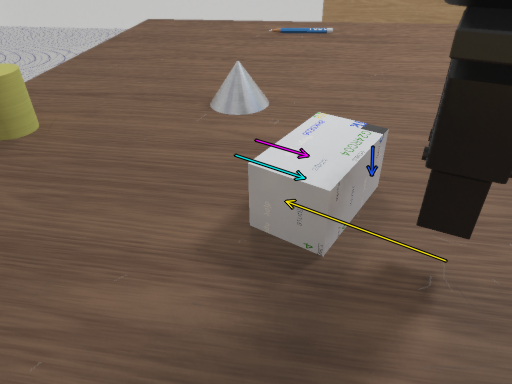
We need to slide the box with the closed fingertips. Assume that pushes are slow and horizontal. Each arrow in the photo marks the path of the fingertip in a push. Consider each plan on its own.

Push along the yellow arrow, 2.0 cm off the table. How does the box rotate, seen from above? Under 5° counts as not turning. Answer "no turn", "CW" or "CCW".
CW

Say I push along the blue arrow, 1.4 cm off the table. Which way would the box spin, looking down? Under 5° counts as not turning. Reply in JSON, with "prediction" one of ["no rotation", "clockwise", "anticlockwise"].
{"prediction": "clockwise"}
